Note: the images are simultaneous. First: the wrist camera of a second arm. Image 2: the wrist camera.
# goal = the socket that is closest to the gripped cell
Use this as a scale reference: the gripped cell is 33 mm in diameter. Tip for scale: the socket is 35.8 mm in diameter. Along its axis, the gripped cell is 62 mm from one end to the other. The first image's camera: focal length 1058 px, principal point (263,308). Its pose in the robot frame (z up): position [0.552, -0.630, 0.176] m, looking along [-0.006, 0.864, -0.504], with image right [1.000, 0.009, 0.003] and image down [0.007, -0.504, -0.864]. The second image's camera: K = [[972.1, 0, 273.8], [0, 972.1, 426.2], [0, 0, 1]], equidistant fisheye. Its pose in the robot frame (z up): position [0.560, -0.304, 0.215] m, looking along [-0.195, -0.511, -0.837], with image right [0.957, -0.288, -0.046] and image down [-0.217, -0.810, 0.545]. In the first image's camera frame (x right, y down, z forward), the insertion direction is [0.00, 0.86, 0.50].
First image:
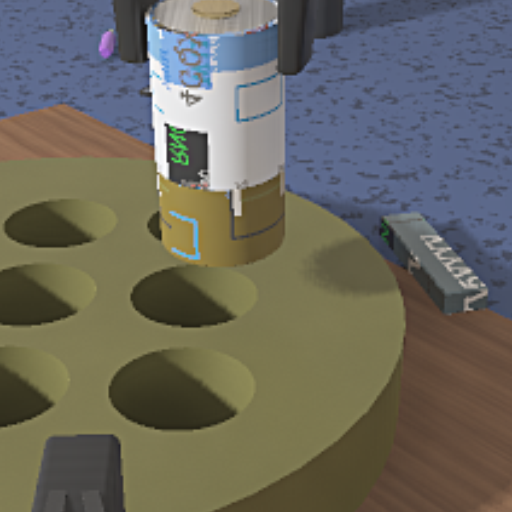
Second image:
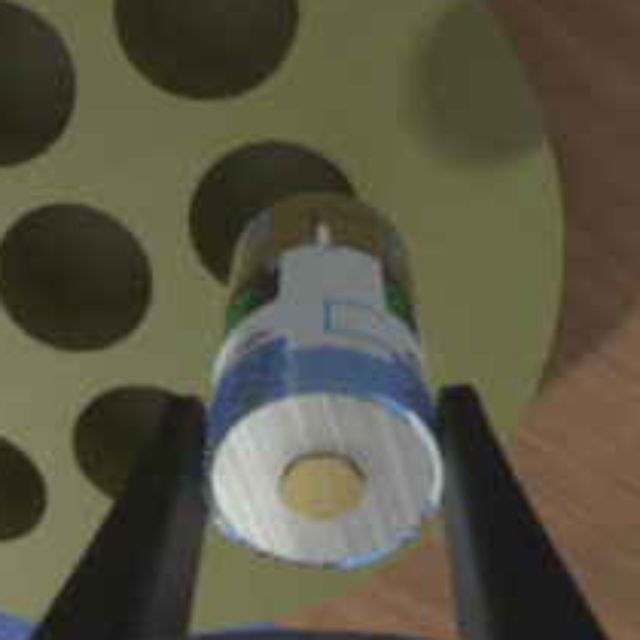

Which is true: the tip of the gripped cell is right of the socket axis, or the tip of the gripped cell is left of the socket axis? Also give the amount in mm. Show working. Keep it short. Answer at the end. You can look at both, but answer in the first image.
Leading end at (223,235), socket at (194,294)
Gap along the axis ≈ 20.4 mm
Pushed straight in, it lands at (224,302)
Its miss has a component of 30.0 px right
Scale that way ≈ 3.57 px/mm
Offset = 30.0 / 3.57 = 8.4 mm
Answer: Right, 8.4 mm
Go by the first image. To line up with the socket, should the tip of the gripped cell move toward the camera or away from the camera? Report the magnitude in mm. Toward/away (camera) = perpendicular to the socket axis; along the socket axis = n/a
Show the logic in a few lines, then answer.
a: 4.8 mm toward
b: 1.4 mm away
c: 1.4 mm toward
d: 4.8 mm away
The first image: leading end at (223,235), socket at (194,294)
The second image: leading end at (321,272), socket at (274,223)
Let g be the gap along the axis, d the offset away from the first image's camera, and s the offset to the right in the first image
s ≈ 8.4 mm
In the first image it looks 15.4 mm out along the axis: 0.87 g + 0.49 d - 0.01 s = 15.4
In the second image it looks 7.8 mm out along the axis: 0.36 g - 0.83 d - 0.43 s = 7.8
Solving: g = 20.5 mm, d = -4.8 mm
Answer: d
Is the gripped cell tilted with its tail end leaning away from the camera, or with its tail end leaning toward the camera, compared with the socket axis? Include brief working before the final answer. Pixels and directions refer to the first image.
If it were straight, the gripped cell would be seen about 64° from end-on
It's seen about 60° from end-on
Its tail end leans 64 - 60 = 4° toward the camera, so its leading end points away from the camera
Answer: Toward
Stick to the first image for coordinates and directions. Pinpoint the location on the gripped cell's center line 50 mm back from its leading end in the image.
(217,56)
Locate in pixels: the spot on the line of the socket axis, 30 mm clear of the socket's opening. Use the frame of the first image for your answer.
(190,196)
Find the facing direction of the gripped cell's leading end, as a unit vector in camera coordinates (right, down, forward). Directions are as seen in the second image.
[0.04, -0.60, 0.80]
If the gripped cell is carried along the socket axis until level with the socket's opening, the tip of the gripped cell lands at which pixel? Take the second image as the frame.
(321,232)
